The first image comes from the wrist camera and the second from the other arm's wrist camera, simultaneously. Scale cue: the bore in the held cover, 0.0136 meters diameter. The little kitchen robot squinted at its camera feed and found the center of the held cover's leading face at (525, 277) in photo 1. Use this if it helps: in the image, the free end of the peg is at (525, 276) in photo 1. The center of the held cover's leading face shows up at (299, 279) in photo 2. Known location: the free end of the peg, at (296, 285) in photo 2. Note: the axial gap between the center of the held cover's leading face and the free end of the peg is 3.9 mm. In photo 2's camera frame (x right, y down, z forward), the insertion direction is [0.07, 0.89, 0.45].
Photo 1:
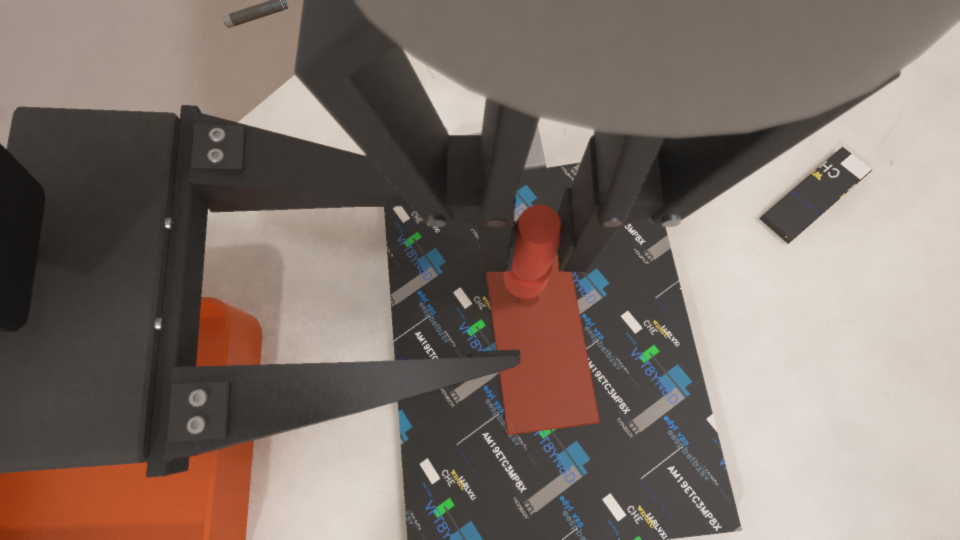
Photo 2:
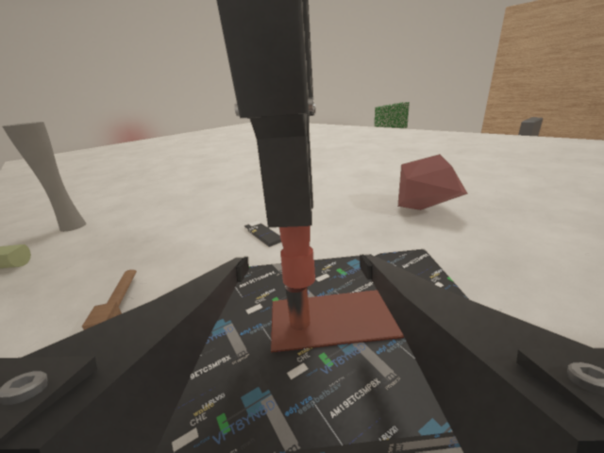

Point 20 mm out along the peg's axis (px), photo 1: (523, 260)
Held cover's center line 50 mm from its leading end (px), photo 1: (537, 232)
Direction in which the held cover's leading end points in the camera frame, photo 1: [0.00, 0.31, 0.95]
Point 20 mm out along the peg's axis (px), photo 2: (293, 255)
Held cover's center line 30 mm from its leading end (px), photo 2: (295, 230)
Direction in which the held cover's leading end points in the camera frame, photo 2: [0.07, 0.94, 0.35]
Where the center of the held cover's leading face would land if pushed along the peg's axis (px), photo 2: (299, 285)
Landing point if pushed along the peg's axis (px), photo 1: (525, 280)
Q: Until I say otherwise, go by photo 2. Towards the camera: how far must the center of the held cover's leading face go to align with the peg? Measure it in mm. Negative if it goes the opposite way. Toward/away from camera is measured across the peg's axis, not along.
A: -0.3
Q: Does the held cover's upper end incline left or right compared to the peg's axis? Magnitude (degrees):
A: Right, 0.7°
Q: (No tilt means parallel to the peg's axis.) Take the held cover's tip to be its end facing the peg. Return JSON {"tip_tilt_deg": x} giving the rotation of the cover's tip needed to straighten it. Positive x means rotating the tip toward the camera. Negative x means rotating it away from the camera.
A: {"tip_tilt_deg": -6.2}
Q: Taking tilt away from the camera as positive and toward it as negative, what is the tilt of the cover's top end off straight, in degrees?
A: +6.2°
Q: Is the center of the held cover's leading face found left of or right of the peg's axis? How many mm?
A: Right, 2.0 mm
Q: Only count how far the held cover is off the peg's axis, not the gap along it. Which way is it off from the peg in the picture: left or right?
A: Right
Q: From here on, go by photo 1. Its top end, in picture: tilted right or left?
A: right
